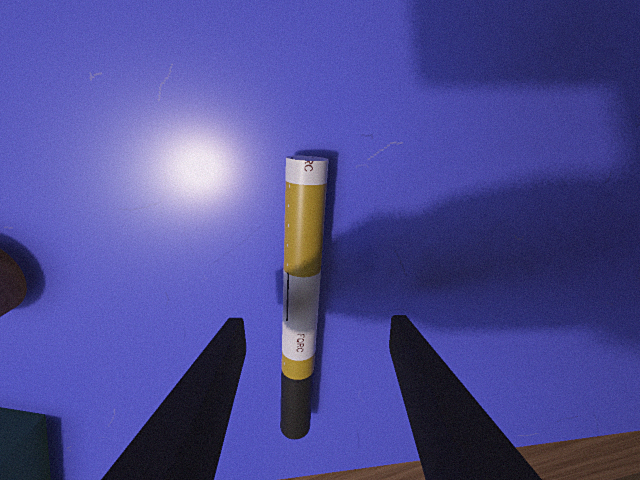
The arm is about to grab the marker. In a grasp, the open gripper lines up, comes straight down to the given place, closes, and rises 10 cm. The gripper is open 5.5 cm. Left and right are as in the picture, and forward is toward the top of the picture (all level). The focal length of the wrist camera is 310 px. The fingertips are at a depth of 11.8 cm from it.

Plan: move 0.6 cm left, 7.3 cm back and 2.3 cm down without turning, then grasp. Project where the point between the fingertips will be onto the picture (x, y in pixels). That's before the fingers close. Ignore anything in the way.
[307, 418]

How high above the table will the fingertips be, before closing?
0.8 cm

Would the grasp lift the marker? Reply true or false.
true

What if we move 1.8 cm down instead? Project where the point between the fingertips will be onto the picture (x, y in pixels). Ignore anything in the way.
[317, 305]

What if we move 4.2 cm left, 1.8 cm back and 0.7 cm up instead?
[207, 385]
